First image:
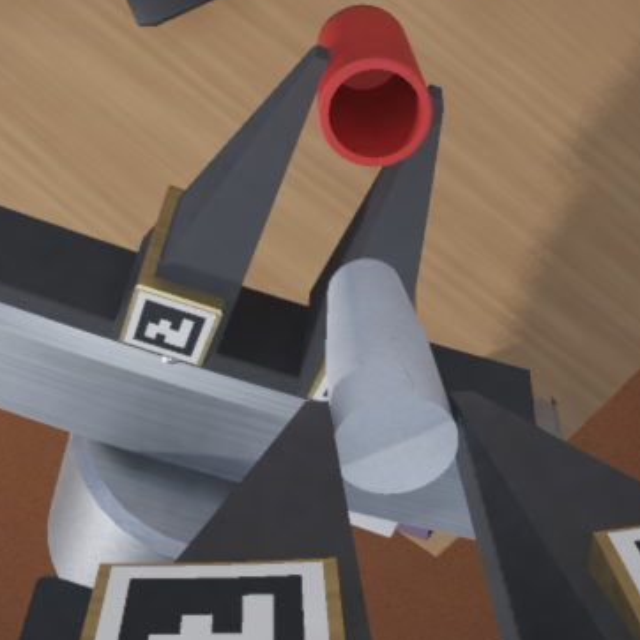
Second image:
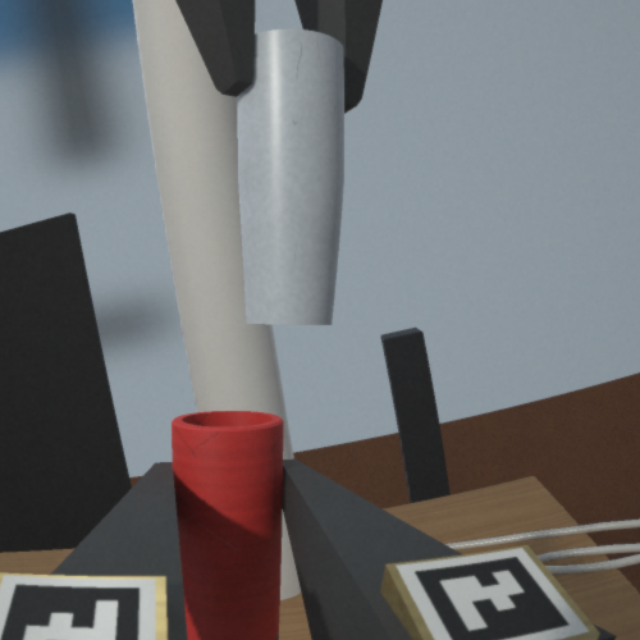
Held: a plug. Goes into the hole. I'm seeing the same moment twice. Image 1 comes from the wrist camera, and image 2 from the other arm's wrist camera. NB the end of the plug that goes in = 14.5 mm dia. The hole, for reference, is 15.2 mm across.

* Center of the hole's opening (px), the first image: (375, 114)
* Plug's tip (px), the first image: (365, 291)
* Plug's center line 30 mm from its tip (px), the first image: (387, 405)
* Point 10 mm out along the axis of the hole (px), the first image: (379, 135)
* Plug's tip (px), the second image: (289, 324)
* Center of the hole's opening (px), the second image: (227, 418)
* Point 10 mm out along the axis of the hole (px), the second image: (226, 359)
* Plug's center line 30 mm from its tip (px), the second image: (290, 106)
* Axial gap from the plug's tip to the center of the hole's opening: 16.3 mm
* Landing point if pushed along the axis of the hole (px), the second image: (289, 444)
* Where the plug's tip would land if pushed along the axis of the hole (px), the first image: (360, 244)
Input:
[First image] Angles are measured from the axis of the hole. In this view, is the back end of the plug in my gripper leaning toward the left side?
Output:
No
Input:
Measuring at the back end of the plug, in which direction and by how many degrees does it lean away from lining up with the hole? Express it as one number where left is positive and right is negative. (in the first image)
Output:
-3°
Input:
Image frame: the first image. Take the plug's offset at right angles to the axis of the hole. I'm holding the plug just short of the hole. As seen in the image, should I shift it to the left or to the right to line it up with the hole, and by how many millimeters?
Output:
To the right, 5.5 mm
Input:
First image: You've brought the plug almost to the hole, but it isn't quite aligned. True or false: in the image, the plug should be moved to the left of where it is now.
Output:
False
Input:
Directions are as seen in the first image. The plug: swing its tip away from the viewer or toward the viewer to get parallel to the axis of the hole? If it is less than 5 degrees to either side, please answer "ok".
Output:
ok
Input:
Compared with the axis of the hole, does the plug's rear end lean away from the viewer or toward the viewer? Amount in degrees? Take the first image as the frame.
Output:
0 degrees
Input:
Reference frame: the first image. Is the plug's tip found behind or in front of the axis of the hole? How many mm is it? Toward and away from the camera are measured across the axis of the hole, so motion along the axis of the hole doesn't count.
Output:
Behind, 22.9 mm
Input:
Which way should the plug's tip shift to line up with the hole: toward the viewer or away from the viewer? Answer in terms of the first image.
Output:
Toward
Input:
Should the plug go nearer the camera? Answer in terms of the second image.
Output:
No
